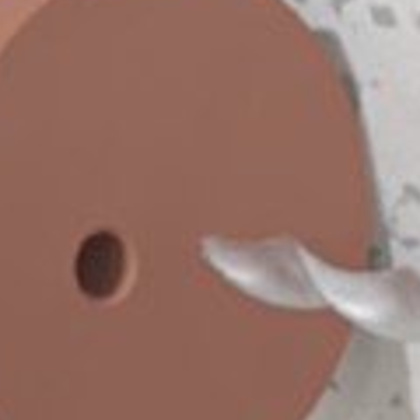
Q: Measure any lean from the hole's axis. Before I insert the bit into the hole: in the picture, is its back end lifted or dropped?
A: Dropped
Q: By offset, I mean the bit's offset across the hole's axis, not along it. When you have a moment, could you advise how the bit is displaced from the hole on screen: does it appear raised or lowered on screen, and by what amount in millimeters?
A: Raised, 4.6 mm
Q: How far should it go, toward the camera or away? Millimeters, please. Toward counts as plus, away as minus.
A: +12.0 mm
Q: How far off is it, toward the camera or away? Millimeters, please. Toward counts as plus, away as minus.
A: -12.0 mm
